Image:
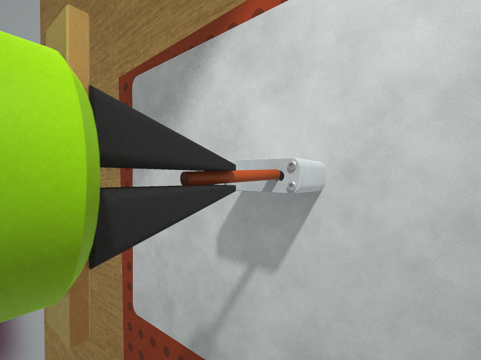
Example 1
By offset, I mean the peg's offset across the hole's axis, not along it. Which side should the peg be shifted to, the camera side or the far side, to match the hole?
The camera side, 2.3 mm.
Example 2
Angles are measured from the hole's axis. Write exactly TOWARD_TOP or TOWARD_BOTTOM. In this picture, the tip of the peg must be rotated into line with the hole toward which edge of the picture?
TOWARD_BOTTOM
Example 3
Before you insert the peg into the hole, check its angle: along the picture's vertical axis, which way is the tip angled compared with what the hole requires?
Up
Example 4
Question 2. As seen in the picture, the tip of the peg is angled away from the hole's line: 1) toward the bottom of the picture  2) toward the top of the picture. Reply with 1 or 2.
2
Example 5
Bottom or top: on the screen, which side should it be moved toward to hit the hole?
bottom
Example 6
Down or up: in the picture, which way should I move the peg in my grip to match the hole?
down
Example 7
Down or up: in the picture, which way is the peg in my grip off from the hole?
up
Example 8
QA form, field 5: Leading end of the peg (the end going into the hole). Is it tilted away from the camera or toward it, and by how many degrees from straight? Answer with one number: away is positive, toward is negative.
-5°
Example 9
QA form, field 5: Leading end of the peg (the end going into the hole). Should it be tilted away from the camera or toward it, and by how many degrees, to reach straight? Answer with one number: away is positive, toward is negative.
5°
